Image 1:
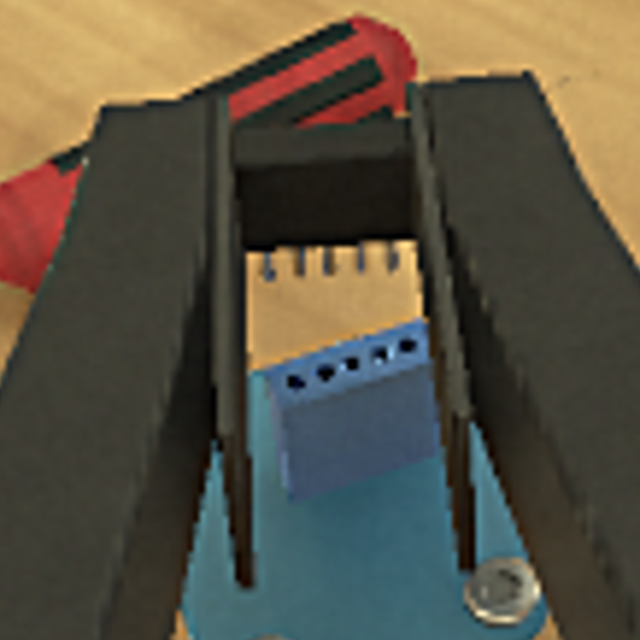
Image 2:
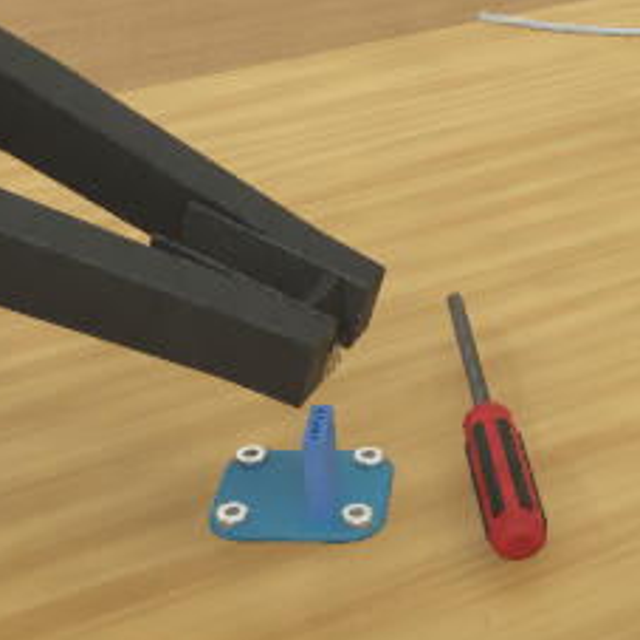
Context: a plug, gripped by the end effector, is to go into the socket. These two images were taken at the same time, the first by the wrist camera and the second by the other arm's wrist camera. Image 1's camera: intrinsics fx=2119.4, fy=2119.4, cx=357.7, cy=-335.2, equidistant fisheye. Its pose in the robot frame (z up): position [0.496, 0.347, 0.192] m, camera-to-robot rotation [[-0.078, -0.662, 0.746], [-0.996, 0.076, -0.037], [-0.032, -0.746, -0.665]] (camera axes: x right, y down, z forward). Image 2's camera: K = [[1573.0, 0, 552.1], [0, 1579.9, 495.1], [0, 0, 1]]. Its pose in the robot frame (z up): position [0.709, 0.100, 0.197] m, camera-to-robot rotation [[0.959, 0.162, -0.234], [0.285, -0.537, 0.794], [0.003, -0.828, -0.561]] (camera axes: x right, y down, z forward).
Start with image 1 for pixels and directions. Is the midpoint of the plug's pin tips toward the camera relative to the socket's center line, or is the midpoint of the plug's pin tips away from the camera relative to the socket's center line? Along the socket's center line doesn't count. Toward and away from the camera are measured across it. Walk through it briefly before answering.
Image 1: lower end at (330, 271), socket at (352, 363)
Image 2: lower end at (328, 375), socket at (317, 423)
Let g be the gap along the axis, d the offset away from image 1's camera, and s the offset to the right in image 1
s ≈ -1.3 mm
In image 1 it looks 7.8 mm out along the axis: 0.49 g + 0.87 d + 0.01 s = 7.8
In image 2 it looks 9.2 mm out along the axis: 0.86 g - 0.23 d - 0.46 s = 9.2
Solving: g = 10.8 mm, d = 2.9 mm
Answer: Away

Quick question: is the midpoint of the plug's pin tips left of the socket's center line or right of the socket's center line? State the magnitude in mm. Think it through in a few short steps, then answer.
Lower end at (330, 271), socket at (352, 363)
Gap along the axis ≈ 10.9 mm
Pushed straight in, it lands at (335, 337)
Its miss has a component of 14.6 px left
Scale that way ≈ 11.63 px/mm
Offset = 14.6 / 11.63 = 1.3 mm
Answer: 1.3 mm left

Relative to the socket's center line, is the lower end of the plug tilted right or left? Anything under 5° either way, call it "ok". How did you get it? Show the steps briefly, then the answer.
Lower end at (330, 271)
10 mm back along its center line: (325, 204)
If it were straight, that would be at (324, 205)
The difference has a component of 1.1 px right
At about 12.72 px/mm, that's 1.1 / 12.72 = 0.1 mm
Its tail end leans asin(0.1 / 10) = 1° that way, so its lower end points left
Answer: ok

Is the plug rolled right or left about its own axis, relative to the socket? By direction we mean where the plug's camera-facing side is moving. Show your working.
Across its lower end, its midline runs from (263, 276) to (397, 266)
Matched to the socket, that would run from (266, 291) to (393, 251)
So it's rolled about 16° left
Answer: Left
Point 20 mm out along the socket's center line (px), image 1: (343, 239)
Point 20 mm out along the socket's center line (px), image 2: (309, 335)
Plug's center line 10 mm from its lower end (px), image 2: (324, 330)
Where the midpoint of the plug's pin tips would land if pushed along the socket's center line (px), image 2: (332, 422)

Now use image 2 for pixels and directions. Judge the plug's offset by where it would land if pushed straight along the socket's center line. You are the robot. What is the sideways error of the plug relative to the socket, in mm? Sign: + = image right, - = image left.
+3.0 mm

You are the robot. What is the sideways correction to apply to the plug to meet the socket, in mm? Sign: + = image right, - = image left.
-3.0 mm
